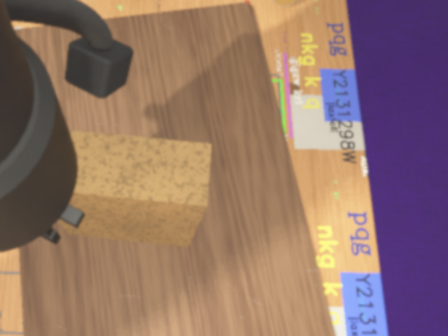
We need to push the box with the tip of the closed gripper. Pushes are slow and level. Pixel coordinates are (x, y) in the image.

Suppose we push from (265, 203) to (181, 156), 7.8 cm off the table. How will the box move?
It slides, and turns counterclockwise by about 15° (seen from above).
